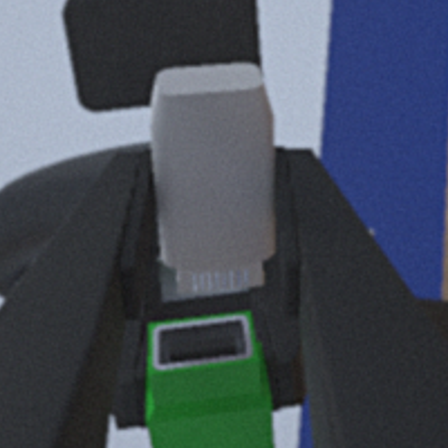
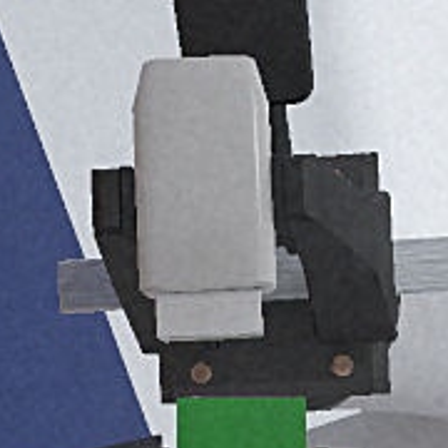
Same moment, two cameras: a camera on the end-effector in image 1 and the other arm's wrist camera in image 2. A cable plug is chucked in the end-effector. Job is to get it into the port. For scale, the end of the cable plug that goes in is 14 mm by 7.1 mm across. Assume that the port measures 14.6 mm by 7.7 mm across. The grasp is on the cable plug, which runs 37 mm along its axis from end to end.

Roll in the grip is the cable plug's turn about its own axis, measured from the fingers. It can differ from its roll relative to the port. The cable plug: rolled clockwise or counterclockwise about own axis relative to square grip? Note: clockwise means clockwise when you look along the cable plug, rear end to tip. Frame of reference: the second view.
Counterclockwise

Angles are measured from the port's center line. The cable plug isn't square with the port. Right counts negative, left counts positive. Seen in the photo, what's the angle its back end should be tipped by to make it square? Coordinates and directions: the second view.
-3°

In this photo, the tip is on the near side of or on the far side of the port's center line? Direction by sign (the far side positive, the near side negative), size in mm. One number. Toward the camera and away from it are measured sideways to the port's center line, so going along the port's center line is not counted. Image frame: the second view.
-5.7

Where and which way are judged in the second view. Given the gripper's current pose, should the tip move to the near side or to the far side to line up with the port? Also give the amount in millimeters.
5.7 mm to the far side
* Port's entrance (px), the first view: [201, 341]
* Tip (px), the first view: [219, 275]
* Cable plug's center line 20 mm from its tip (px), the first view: [214, 177]
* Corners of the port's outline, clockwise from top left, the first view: [158, 329], [242, 319], [247, 354], [158, 366]
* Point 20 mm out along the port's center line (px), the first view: [189, 247]
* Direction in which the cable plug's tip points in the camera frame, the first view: [0.03, 0.90, 0.43]
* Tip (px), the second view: [211, 338]
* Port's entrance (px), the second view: [242, 398]
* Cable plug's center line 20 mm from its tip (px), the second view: [205, 193]
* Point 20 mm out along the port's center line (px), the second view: [243, 259]
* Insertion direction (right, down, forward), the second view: [0.00, 1.00, -0.04]
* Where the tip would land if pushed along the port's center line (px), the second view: [211, 398]
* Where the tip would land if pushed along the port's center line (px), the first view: [223, 312]

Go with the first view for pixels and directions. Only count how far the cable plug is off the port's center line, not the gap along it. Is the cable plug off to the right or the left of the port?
It's off to the right.

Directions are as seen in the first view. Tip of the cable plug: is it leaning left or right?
Left.

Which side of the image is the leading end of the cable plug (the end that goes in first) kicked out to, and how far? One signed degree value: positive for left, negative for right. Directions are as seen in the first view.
3°
